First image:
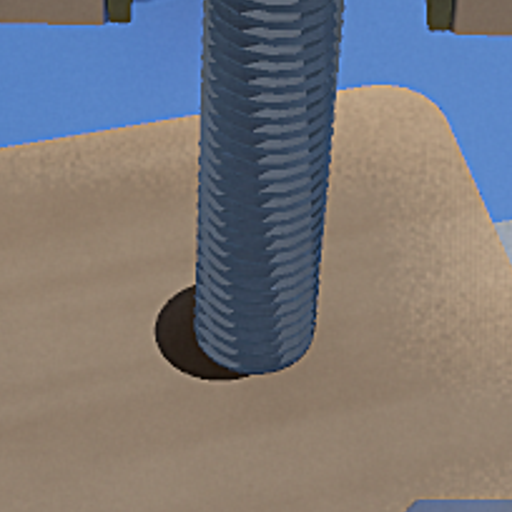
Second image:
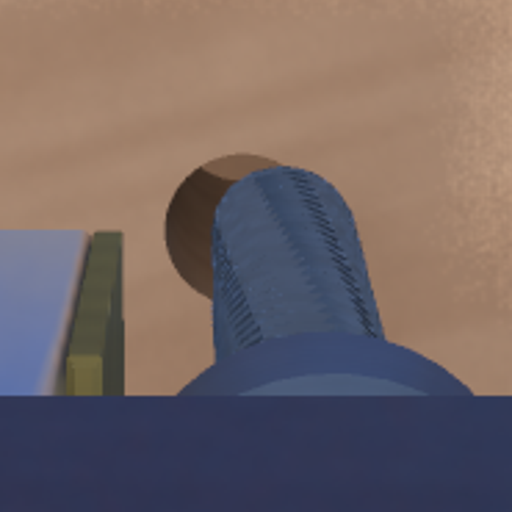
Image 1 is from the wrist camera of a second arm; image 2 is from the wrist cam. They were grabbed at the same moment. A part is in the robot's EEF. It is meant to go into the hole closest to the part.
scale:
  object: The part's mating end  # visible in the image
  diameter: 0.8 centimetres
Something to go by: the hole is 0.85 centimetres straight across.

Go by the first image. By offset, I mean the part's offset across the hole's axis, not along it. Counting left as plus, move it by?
2 mm
